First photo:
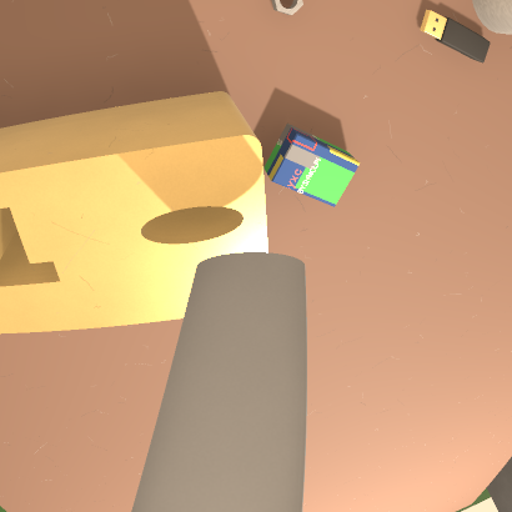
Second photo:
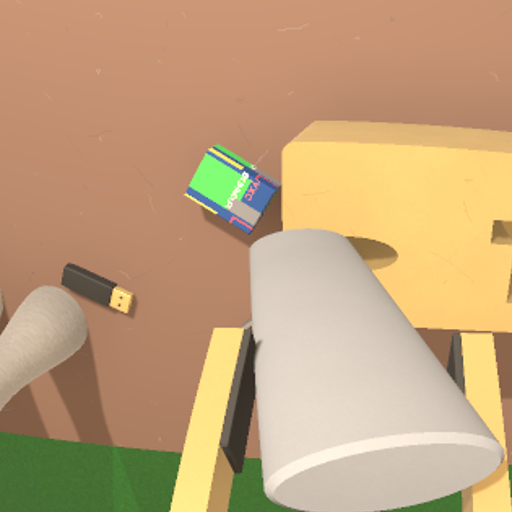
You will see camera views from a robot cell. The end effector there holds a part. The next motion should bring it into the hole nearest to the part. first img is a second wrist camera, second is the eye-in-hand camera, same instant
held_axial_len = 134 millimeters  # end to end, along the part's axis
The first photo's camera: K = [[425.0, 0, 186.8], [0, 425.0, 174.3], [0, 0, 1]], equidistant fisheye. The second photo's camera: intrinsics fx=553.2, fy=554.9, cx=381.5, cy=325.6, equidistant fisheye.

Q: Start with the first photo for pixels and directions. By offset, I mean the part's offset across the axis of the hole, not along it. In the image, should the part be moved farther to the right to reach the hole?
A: No
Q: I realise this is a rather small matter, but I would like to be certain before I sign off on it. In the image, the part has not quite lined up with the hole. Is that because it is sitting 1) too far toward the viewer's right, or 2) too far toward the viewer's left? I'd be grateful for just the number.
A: 1
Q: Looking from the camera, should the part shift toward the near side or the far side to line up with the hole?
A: Near side
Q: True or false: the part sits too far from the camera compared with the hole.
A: True
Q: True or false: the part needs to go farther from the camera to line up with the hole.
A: False
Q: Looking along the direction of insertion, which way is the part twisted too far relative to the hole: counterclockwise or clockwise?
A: counterclockwise
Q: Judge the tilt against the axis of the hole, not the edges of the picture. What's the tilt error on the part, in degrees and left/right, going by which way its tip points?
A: 15° right
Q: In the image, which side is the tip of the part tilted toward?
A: Right
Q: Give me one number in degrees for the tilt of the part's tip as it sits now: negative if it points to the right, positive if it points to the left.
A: -15°
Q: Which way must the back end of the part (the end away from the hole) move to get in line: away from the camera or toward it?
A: Toward it
